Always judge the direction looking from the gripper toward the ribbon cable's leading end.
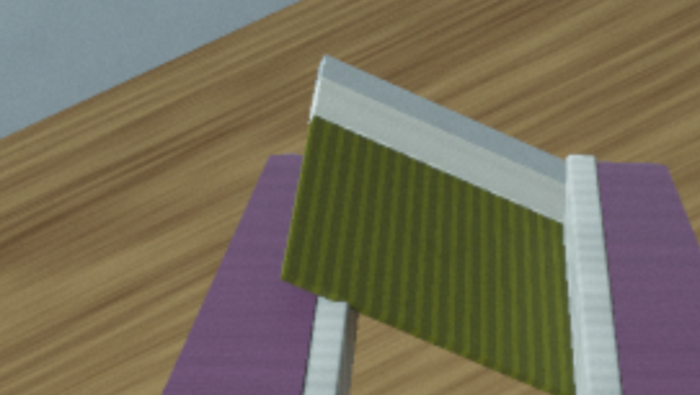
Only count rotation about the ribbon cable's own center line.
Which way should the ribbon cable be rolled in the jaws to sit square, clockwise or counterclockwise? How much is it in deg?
25° counterclockwise

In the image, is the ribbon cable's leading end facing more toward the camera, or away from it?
Away
